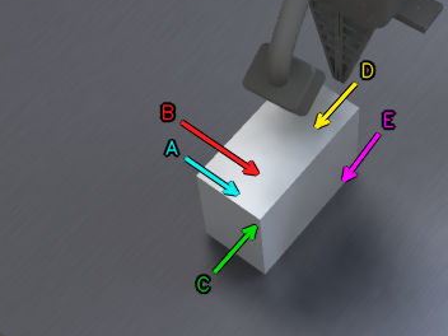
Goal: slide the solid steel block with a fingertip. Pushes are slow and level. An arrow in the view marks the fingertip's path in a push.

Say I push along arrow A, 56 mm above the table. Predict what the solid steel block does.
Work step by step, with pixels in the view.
The push goes from (186, 158) to (236, 193).
In the view, it goes mostly right.
The center of mass is at (280, 172). Projected to the push's height, it's at (280, 159).
The push's line passes below the center of mass.
Pushing right, below the center of mass, turns it counterclockwise.
Answer: It slides, and turns counterclockwise by about 25° (seen from above).
